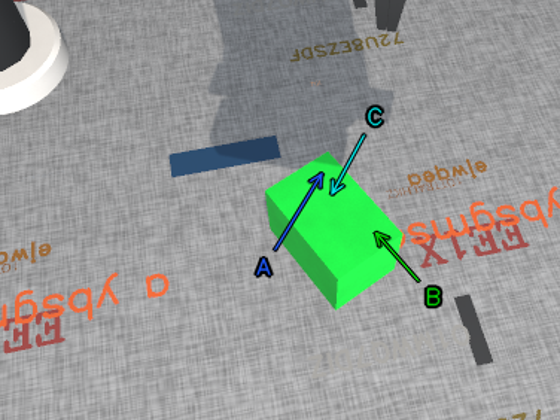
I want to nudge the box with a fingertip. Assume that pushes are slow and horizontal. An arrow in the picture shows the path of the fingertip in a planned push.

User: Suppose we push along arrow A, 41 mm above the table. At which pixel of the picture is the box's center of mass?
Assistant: [331, 231]

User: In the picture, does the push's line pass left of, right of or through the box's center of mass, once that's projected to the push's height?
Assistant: Left of it

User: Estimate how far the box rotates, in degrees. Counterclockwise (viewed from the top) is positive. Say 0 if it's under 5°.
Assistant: -43
